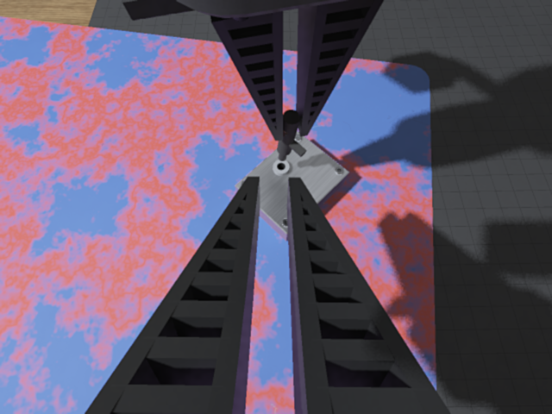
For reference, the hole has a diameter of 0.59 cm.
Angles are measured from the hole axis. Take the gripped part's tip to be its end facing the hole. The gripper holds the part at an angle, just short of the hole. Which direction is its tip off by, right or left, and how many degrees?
Left, 6 degrees

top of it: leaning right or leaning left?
right

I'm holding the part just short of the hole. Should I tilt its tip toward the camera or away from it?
Toward the camera.

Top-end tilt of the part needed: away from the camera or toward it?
The top end needs tilting 2° away from the camera.

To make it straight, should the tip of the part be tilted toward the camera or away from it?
The tip should be tilted 2° toward the camera.
